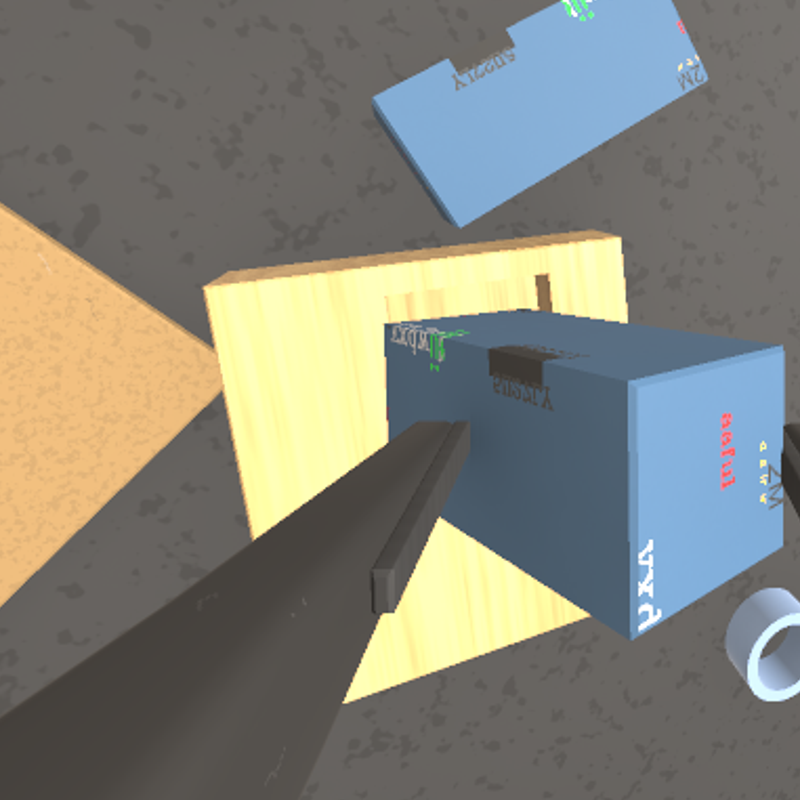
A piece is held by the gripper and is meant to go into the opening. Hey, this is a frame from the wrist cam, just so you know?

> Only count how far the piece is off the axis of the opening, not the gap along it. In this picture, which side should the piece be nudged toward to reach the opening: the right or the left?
It should be nudged toward the right.

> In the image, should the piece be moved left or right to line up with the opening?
Right

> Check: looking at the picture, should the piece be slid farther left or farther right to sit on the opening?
Farther right

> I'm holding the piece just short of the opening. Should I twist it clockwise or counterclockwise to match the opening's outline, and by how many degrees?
Counterclockwise, 7 degrees.

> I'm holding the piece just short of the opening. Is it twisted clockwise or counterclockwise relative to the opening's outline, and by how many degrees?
Clockwise, 7 degrees.

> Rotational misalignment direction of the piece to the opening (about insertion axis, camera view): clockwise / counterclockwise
clockwise

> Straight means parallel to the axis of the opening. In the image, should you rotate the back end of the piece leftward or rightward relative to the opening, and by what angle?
Leftward, 22°

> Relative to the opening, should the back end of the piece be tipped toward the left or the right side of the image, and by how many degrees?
Toward the left side, 22 degrees
